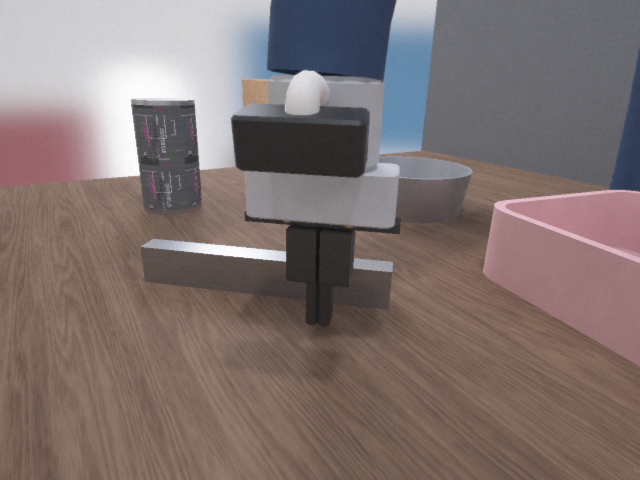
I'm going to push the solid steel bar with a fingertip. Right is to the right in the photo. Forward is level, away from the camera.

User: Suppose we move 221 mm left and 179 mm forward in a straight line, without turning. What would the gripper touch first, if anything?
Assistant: The solid steel bar
